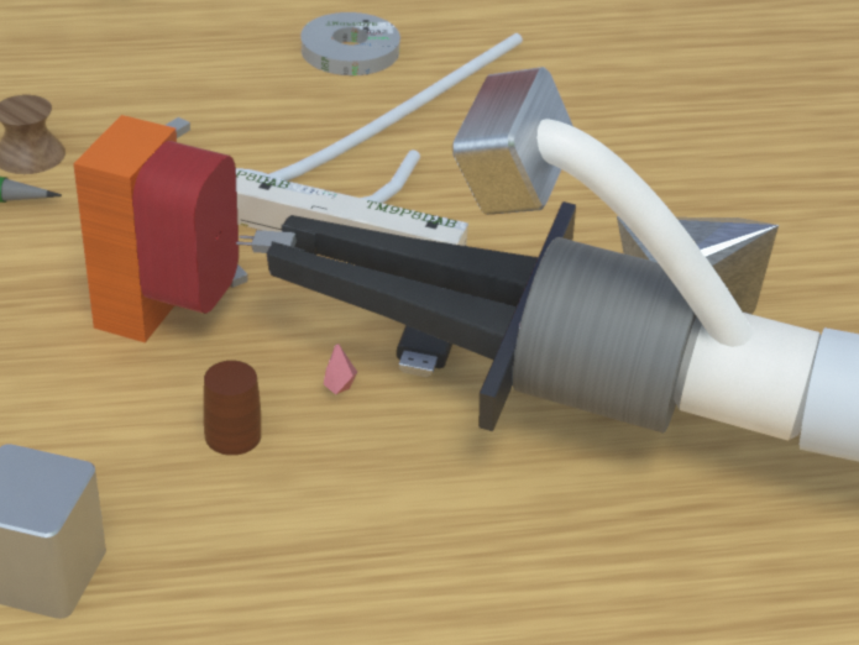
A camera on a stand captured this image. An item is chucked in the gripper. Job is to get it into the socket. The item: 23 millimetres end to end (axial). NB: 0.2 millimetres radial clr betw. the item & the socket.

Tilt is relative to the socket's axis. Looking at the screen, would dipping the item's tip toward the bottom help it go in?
No
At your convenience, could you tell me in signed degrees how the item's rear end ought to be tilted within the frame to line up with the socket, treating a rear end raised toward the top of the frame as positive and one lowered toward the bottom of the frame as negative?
-10°
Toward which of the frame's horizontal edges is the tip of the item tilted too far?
Toward the bottom edge
